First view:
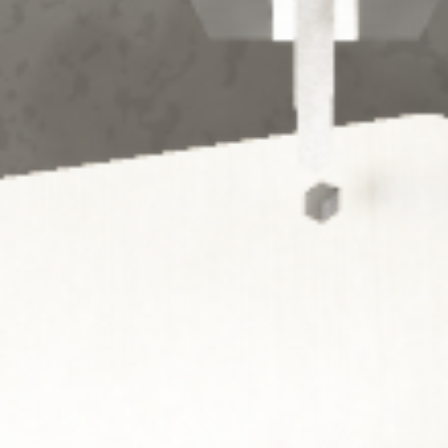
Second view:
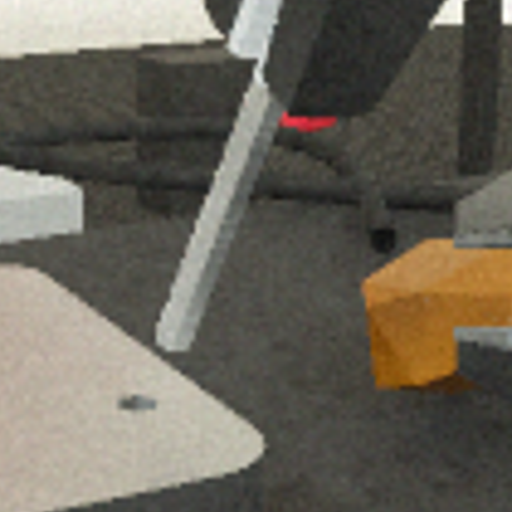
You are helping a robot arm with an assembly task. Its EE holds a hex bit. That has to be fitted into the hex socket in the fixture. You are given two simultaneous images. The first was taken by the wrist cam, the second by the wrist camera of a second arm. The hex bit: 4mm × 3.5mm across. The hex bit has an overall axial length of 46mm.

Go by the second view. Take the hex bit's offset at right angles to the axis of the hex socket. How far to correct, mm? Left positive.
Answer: 3.5 mm
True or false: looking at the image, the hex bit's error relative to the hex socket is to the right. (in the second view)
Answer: True
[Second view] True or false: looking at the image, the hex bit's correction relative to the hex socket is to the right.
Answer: False
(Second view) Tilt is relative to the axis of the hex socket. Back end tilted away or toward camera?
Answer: toward
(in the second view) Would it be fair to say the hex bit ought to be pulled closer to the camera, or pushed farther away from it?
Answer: pushed
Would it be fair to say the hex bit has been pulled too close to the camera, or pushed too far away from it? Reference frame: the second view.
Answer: pulled
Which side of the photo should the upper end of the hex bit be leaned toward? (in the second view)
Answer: The left.
